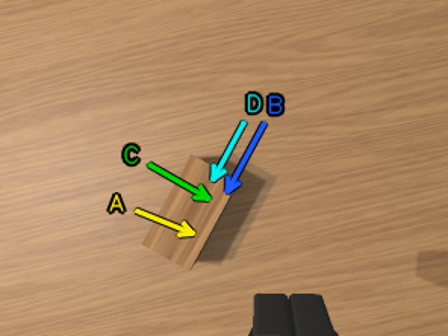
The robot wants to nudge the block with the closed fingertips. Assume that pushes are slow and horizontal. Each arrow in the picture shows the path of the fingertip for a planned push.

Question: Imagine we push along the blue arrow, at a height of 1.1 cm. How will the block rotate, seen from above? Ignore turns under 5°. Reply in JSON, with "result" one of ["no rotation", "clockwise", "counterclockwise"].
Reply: {"result": "clockwise"}
